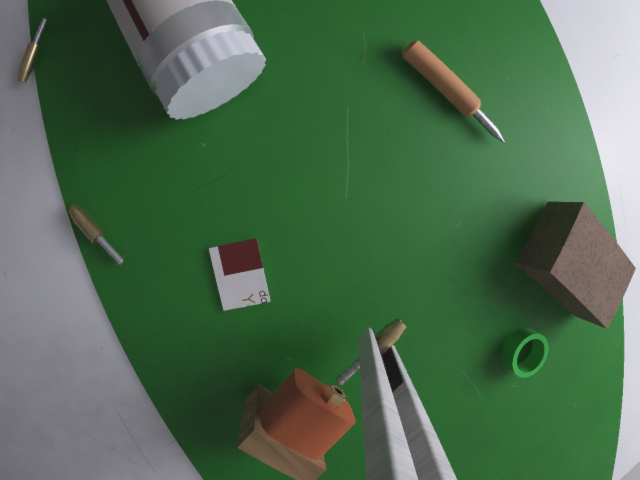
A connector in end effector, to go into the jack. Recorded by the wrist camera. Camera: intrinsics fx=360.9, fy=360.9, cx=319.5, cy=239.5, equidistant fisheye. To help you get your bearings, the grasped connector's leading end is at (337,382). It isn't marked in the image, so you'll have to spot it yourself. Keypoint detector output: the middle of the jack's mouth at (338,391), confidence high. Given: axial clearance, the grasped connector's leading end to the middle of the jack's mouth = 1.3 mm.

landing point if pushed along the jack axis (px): (336,384)
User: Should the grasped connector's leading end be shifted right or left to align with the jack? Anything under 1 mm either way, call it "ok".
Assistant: right
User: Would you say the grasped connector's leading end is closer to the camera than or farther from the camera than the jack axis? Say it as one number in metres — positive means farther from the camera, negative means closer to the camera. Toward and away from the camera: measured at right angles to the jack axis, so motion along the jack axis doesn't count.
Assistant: +0.0060
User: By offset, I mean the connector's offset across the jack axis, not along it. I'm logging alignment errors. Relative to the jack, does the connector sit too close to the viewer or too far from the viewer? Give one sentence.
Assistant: It sits too far from the viewer.
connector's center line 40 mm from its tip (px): (400,323)
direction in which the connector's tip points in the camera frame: [-0.71, 0.71, 0.03]
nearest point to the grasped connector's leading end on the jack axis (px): (340,389)
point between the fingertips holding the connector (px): (376,341)
